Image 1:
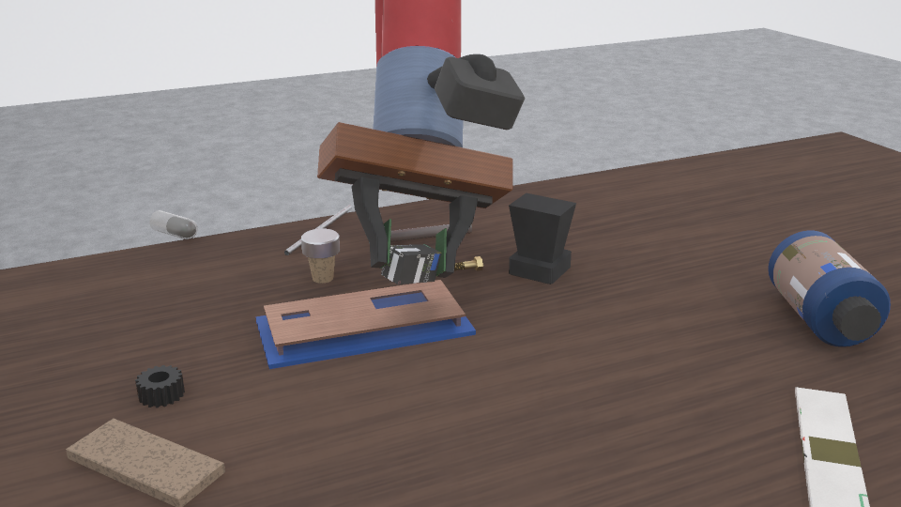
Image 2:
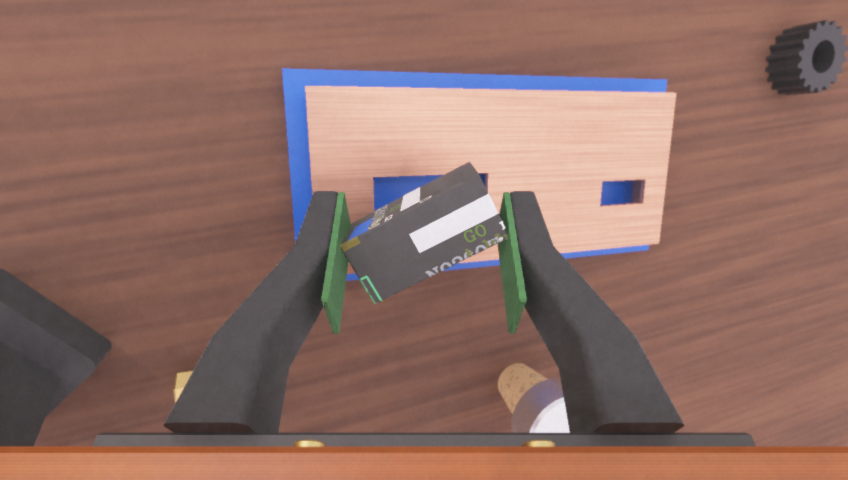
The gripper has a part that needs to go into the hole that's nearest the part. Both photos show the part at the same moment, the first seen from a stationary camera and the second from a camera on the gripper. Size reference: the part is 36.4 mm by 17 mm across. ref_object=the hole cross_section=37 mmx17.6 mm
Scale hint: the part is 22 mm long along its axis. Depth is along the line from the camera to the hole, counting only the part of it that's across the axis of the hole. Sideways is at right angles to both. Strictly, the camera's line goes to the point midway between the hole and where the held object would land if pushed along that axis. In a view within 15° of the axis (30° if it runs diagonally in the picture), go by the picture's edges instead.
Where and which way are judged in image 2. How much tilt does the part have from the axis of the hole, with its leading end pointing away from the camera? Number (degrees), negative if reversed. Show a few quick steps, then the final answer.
Leading end at (424, 219)
20 mm back along its center line: (424, 240)
If it were straight, that would be at (448, 233)
The difference has a component of 17.4 px toward the camera
At about 3.91 px/mm, that's 17.4 / 3.91 = 4.5 mm
Its back end leans asin(4.5 / 20) = 13° that way, so its leading end points away from the camera
Answer: 13
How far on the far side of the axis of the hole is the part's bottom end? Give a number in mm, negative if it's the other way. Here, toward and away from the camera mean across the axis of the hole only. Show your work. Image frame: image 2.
Image 2: leading end at (424, 219), hole at (433, 203)
Image 1: leading end at (407, 278), hole at (399, 299)
Let g be the gap along the axis, d the offset away from image 2's camera, and s the offset downward in image 2
s ≈ 5.2 mm
In image 2 it looks -0.4 mm out along the axis: 0.34 g + 0.94 d - 0.05 s = -0.4
In image 1 it looks 13.9 mm out along the axis: 0.89 g + 0.12 d + 0.45 s = 13.9
Solving: g = 13.7 mm, d = -5.1 mm
Answer: -5.1
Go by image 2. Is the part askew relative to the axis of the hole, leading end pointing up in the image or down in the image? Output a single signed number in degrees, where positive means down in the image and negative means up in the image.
-12
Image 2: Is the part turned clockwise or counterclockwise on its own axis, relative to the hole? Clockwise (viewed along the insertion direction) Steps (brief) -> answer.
Across its leading end, its midline runs from (369, 247) to (481, 189)
Matched to the hole, that would run from (360, 219) to (487, 219)
So it's rolled about 28° counterclockwise
Answer: Counterclockwise
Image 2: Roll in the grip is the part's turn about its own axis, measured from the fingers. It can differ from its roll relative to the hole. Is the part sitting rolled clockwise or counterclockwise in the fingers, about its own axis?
Counterclockwise
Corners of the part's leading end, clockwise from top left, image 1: (381, 275), (417, 273), (433, 281), (397, 284)
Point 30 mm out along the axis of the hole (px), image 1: (398, 259)
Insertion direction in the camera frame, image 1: [0.00, 0.91, 0.42]
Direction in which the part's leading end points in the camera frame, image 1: [-0.25, 0.93, 0.26]
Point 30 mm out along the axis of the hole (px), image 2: (470, 221)
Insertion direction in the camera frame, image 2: [-0.29, -0.22, 0.93]
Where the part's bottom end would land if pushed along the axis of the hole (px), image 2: (411, 211)
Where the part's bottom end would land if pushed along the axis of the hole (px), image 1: (408, 296)
